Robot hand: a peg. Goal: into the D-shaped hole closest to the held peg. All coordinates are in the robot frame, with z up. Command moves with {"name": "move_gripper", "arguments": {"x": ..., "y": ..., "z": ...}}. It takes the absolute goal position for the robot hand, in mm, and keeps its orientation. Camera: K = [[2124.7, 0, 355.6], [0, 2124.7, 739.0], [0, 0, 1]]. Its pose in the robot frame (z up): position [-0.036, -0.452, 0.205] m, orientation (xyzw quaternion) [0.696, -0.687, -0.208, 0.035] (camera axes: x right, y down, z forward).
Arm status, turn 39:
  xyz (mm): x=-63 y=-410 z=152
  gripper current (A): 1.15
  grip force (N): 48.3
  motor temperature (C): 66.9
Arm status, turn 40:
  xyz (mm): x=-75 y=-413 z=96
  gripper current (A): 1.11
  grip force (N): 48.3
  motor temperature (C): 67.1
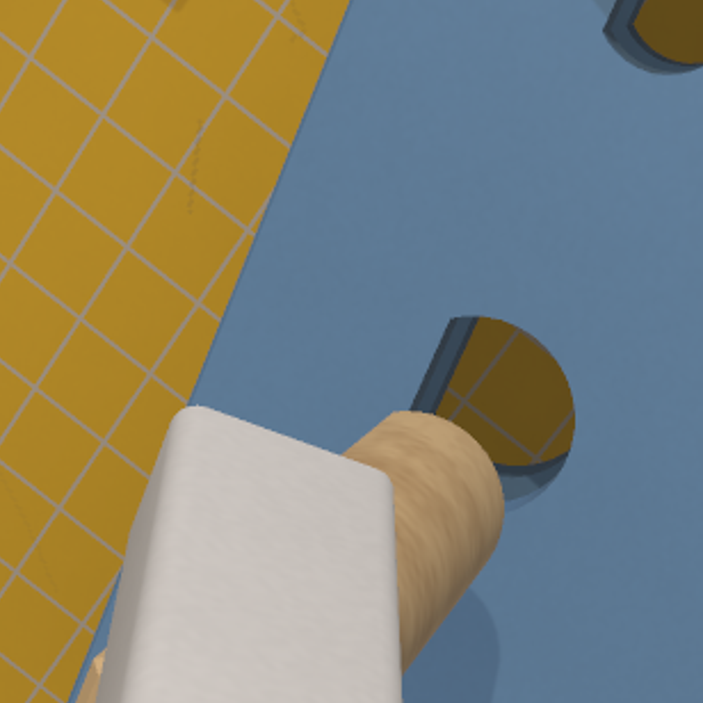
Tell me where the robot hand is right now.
x=-75 y=-413 z=96
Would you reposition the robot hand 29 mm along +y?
{"name": "move_gripper", "arguments": {"x": -75, "y": -384, "z": 96}}
